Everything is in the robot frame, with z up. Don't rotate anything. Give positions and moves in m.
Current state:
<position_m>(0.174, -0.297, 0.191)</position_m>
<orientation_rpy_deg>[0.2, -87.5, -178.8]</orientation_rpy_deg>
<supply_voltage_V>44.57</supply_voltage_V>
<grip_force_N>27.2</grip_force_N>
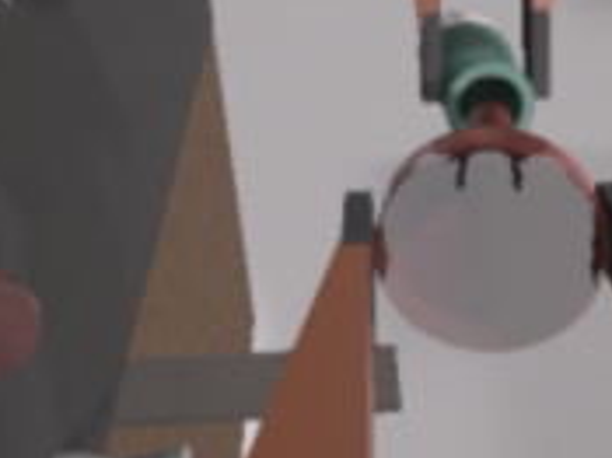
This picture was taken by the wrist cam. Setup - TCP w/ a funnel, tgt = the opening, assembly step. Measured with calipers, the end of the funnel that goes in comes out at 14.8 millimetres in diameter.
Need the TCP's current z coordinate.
0.191
